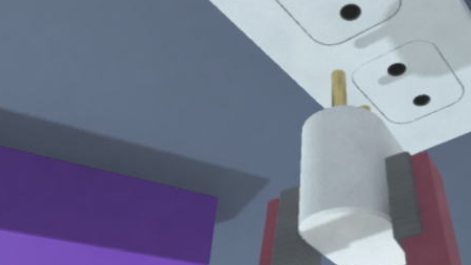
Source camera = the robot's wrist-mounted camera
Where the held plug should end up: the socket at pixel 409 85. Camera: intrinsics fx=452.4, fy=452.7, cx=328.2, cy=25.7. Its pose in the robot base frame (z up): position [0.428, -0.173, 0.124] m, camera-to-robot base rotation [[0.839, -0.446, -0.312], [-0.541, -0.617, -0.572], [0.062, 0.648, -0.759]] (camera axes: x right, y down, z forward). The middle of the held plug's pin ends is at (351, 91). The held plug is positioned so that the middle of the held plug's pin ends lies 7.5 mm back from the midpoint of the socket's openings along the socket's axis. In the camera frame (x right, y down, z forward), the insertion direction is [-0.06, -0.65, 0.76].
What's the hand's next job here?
Swing the held plug's tail end 3 deg to the right, pivoting on its leading end. Twist it 6 deg anticlockwise, as seen from its tail end. Move the held plug 18.6 mm to the right and 11.1 mm further from the camera. Then guide it straight in.

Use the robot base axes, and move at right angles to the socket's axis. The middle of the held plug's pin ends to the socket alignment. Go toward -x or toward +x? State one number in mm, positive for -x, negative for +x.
-13.4

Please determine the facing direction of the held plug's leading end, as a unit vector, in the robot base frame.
[0.06, 0.00, -1.00]

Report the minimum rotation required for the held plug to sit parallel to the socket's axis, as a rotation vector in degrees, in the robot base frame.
[0, 4, 0]

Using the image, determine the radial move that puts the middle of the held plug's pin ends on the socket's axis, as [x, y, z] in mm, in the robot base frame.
[13.4, -17.0, 0.0]

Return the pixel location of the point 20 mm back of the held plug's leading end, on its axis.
(355, 147)

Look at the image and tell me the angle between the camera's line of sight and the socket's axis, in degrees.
50

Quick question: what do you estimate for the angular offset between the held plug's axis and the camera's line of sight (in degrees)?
51

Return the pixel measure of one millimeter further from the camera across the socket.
2.0

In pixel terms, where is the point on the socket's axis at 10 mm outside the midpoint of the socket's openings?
(415, 109)

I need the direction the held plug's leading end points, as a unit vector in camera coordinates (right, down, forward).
[-0.01, -0.67, 0.74]

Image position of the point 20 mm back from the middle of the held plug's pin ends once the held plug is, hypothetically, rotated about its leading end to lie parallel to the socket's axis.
(359, 146)

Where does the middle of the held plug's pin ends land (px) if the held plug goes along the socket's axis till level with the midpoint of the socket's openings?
(349, 73)
